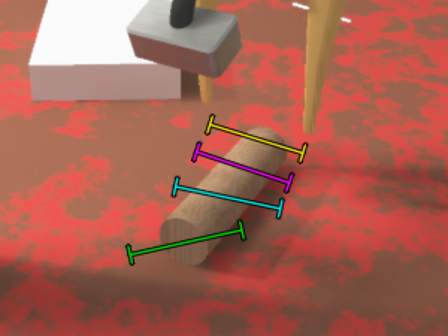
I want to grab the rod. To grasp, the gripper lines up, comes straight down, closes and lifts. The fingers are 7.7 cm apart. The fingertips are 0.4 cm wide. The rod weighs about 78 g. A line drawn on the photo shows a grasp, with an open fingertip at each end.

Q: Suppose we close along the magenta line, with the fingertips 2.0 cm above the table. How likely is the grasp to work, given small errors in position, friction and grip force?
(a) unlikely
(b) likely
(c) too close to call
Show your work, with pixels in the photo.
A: Open fingertips: [196, 151] and [289, 182]
Way in: clear.
The fingers overlap it by 1.6 cm from their tips.
Width at the pads: 3.5 cm
Once gripped, the pads press on it about 10° from head-on.
Weight: about 78 g
Center of mass: [227, 190], 3.0 cm horizontally from the middle of where it's gripped
The pads can hold that.
Answer: b
